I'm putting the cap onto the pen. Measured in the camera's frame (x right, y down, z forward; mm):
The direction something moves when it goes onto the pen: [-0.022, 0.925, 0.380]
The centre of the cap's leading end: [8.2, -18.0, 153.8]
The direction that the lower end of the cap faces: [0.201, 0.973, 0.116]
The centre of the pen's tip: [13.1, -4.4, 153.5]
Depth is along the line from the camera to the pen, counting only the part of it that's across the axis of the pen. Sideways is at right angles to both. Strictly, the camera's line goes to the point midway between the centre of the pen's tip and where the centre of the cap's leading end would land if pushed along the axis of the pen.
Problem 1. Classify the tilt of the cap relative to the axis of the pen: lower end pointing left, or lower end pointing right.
Right

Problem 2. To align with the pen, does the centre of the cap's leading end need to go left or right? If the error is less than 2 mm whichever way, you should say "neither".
Right

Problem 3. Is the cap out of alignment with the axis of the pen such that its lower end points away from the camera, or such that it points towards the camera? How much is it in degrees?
Towards, 14.6°

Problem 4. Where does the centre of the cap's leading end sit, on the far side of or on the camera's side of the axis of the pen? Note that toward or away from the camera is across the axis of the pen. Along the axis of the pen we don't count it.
Far side
